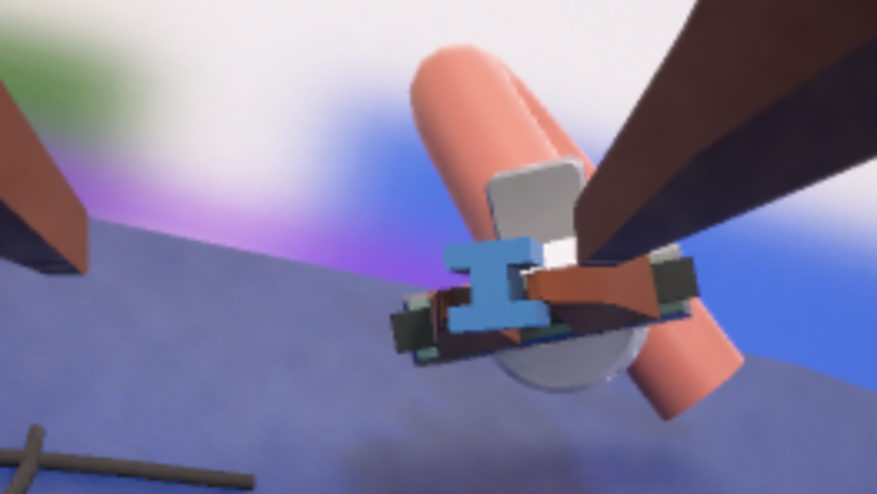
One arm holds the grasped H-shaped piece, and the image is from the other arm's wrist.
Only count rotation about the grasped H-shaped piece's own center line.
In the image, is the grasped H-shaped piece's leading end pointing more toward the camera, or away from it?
toward
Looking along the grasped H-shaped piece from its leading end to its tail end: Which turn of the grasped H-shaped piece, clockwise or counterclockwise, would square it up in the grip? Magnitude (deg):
6° counterclockwise
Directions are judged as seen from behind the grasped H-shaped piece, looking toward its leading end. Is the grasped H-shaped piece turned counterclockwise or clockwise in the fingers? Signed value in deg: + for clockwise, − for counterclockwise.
-6
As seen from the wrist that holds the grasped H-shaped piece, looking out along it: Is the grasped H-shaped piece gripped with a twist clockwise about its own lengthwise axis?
no
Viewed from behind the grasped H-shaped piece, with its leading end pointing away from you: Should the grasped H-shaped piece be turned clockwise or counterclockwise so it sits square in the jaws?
clockwise
